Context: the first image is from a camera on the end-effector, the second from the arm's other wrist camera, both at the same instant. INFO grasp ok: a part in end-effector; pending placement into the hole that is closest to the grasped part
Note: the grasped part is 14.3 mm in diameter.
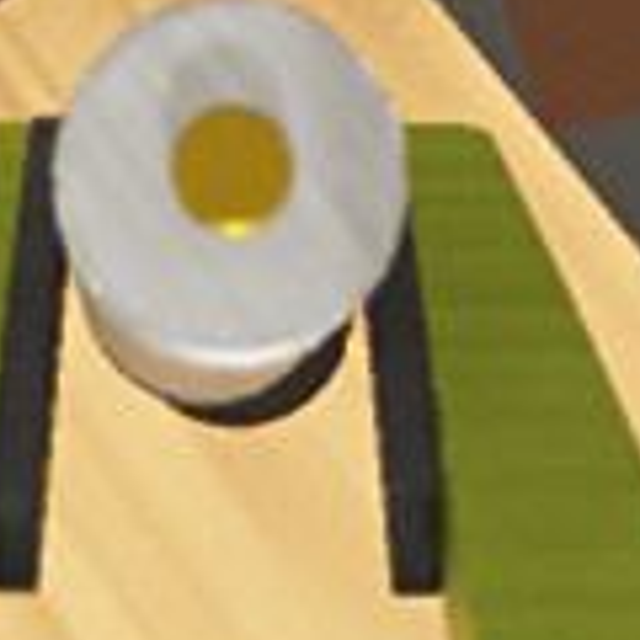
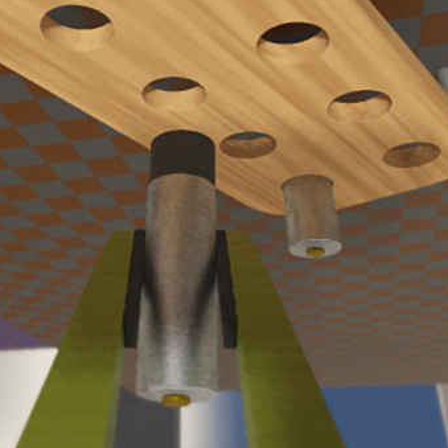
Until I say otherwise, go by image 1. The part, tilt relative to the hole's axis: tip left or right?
Left
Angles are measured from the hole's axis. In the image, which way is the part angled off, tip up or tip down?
Tip up
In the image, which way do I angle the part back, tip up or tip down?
Tip down
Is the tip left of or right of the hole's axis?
Left
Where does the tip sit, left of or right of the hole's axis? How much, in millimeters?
Left, 2.1 mm
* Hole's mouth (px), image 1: (235, 299)
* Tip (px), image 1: (201, 275)
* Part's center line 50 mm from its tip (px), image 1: (231, 171)
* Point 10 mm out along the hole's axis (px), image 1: (236, 281)
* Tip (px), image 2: (182, 145)
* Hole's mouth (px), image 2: (173, 94)
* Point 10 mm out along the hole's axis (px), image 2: (173, 132)
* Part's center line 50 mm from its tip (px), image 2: (176, 396)
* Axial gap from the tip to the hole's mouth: 13.2 mm
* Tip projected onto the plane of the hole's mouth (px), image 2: (182, 94)
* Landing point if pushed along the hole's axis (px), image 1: (202, 300)
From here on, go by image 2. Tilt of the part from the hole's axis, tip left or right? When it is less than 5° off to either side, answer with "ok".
ok
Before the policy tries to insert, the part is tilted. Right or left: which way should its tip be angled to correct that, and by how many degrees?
Left, 2 degrees
